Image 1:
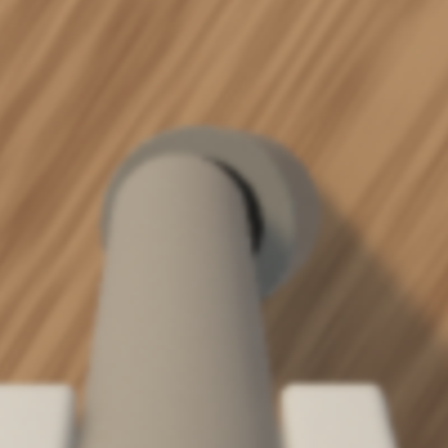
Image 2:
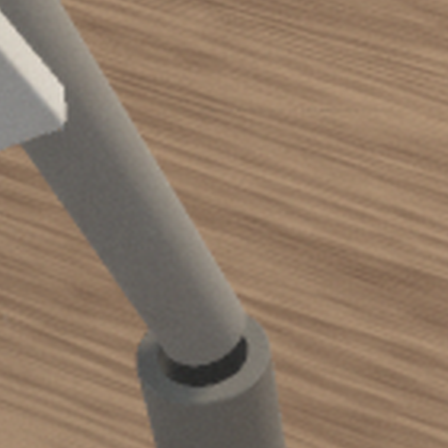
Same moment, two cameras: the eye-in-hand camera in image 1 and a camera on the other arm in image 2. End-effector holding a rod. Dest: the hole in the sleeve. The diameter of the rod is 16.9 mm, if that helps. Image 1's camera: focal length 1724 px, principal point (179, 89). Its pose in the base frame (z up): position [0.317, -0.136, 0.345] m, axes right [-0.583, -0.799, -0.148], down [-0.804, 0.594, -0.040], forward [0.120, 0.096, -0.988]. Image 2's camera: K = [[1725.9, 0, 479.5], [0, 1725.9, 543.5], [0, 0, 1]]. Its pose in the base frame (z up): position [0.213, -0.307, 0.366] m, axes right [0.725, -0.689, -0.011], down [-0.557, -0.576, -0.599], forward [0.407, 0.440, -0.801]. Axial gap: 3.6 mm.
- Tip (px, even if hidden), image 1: (179, 216)
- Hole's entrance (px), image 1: (196, 224)
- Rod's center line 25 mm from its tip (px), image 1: (179, 273)
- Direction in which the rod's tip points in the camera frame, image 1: [0.00, -0.18, 0.98]
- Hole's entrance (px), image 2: (202, 352)
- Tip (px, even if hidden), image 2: (206, 332)
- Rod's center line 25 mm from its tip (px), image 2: (156, 255)
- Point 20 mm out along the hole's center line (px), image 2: (187, 276)
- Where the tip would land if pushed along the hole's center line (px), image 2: (208, 345)
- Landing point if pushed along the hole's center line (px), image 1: (183, 215)

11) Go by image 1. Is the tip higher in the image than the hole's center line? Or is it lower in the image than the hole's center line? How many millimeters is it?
1.2 mm higher

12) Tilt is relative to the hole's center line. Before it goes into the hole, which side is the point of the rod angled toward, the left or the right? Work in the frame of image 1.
It's angled toward the left.

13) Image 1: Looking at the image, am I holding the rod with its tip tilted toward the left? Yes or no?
Yes

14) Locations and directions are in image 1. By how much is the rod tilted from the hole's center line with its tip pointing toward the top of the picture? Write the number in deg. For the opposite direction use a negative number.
13
